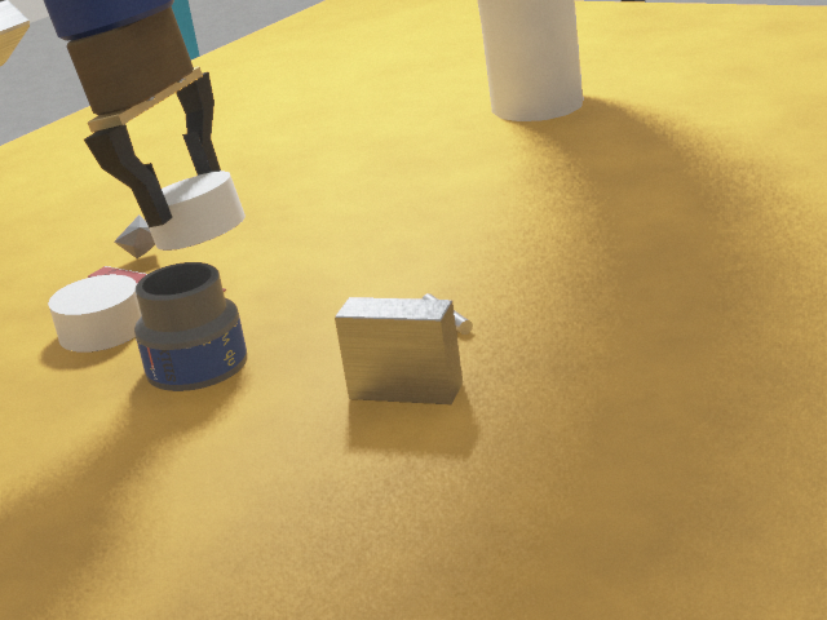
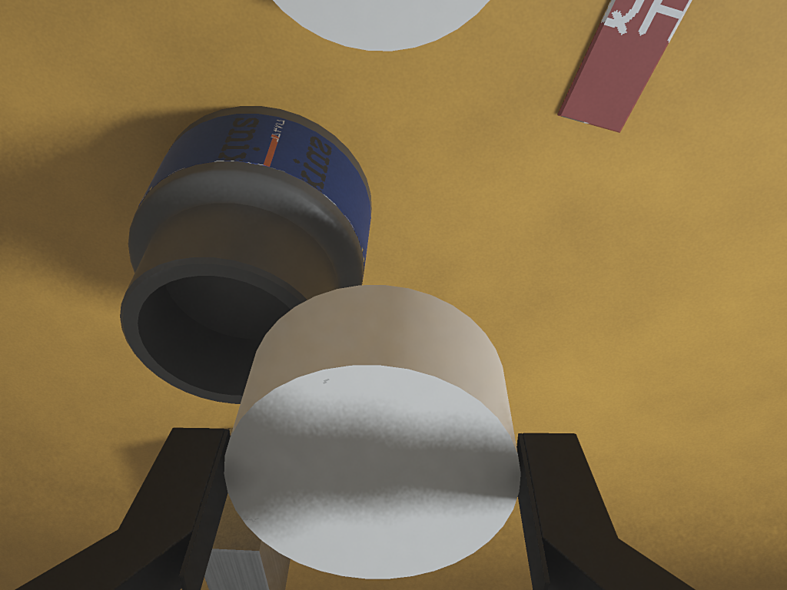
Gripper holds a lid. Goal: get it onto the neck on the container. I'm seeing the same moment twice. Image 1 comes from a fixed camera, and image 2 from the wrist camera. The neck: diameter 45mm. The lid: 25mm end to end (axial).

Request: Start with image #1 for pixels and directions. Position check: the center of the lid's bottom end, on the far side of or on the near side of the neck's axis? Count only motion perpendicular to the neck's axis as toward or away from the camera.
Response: Far side
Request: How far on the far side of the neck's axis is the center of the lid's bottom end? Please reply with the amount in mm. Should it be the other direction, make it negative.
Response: +28.9
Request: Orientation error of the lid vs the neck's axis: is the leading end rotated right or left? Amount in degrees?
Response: 8 degrees right
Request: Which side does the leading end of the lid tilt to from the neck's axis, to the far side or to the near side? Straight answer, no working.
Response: Near side
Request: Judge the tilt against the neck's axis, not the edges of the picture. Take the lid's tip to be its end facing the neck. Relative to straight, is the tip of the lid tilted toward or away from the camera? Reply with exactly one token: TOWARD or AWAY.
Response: TOWARD
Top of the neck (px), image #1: (176, 279)
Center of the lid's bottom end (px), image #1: (201, 231)
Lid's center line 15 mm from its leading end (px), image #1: (191, 205)
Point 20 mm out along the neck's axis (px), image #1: (168, 245)
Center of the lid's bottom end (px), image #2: (377, 392)
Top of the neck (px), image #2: (224, 340)
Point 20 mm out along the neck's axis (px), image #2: (201, 413)
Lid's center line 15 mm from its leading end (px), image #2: (374, 444)
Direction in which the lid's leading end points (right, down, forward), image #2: [0.02, -0.52, 0.85]
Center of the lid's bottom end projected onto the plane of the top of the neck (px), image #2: (381, 347)
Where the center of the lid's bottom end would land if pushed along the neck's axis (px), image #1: (205, 252)
